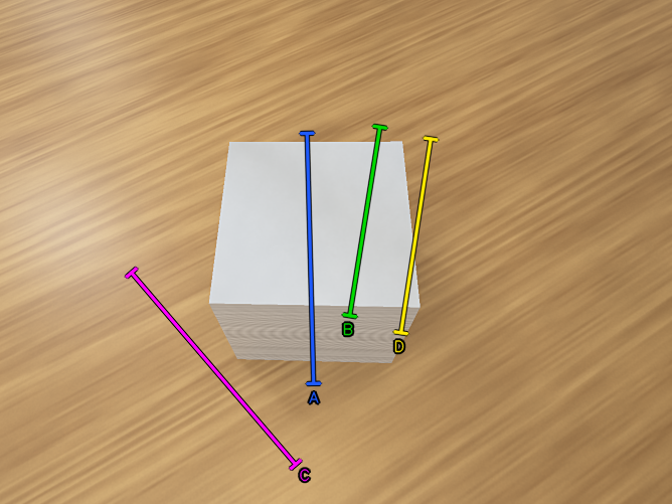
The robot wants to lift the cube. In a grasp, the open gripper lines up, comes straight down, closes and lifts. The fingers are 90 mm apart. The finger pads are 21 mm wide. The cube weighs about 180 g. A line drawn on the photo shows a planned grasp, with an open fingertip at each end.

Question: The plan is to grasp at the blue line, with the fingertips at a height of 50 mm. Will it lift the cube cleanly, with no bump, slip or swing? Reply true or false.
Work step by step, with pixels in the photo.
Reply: Open fingertips: (313, 383) and (307, 133)
Way in: clear.
The fingers overlap it by 9 mm from their tips.
Width at the pads: 58 mm
Once gripped, the pads press on it head-on.
Weight: about 180 g
Center of mass: (314, 257), 1 mm horizontally from the middle of where it's gripped
The pads can hold that.
Answer: true
